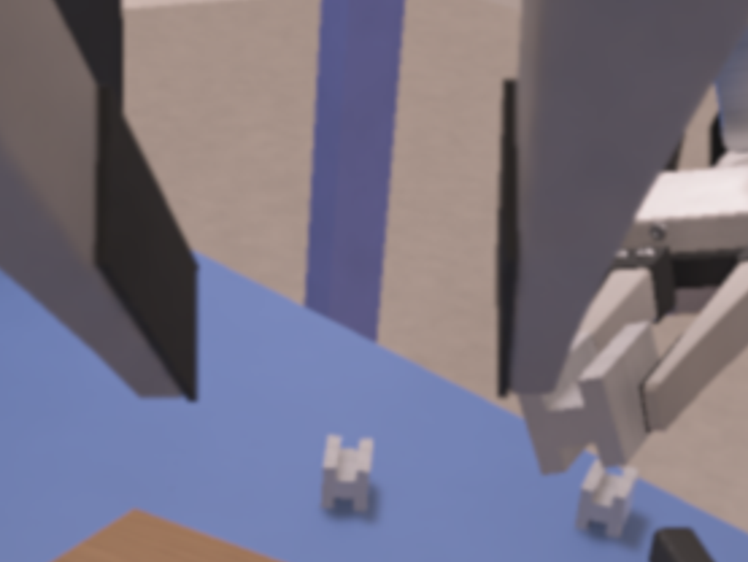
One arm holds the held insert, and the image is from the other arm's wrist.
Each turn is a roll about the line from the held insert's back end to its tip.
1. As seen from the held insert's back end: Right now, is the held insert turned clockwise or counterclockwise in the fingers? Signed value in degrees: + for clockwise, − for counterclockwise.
7

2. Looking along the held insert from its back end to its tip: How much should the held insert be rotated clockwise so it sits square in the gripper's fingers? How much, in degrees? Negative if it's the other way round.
-7
